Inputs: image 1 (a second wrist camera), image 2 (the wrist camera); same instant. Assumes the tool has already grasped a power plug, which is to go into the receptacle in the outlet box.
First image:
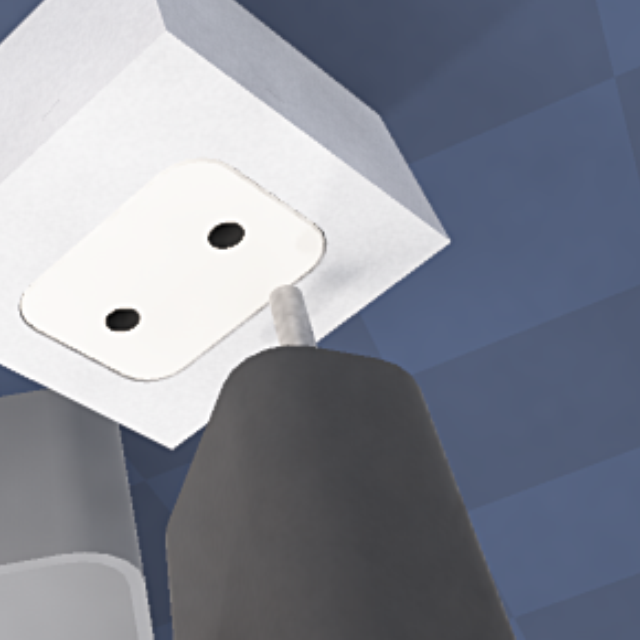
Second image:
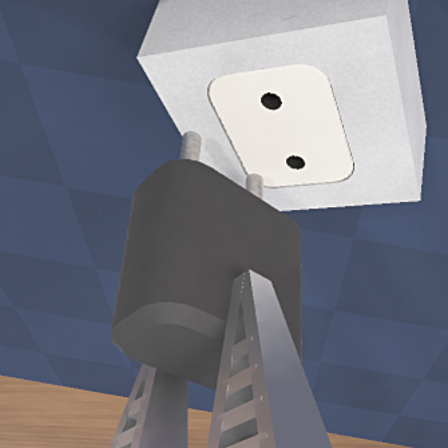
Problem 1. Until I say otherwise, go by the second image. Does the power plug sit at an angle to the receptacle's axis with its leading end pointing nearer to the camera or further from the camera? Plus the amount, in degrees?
Further, 4°

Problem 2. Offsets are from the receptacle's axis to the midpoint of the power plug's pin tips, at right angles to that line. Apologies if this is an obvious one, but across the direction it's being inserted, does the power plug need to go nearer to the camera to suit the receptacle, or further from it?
nearer

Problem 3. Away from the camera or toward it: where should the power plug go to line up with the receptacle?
Toward it

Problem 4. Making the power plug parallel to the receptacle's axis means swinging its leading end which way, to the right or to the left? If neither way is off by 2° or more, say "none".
Right

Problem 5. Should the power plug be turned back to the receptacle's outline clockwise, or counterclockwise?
clockwise

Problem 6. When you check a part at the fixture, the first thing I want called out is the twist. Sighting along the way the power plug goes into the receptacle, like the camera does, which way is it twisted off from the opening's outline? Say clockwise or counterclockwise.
counterclockwise

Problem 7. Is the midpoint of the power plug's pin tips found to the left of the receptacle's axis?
Yes
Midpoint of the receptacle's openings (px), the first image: (173, 278)
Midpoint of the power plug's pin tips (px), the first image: (262, 350)
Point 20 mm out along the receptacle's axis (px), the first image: (207, 413)
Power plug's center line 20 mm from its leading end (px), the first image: (290, 481)
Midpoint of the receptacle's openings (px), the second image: (284, 133)
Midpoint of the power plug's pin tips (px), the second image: (224, 158)
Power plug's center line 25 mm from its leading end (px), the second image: (218, 240)
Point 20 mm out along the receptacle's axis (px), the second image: (269, 199)
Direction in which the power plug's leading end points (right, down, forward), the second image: [-0.01, -0.87, 0.50]
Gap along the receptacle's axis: 5.1 mm
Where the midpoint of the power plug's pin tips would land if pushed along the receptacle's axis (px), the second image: (228, 142)
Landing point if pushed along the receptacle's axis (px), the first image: (252, 319)

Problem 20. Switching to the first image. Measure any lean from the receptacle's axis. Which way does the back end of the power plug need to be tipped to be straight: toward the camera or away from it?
The back end needs to be tipped away from the camera.

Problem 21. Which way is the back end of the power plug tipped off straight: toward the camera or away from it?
The back end is tipped toward the camera.
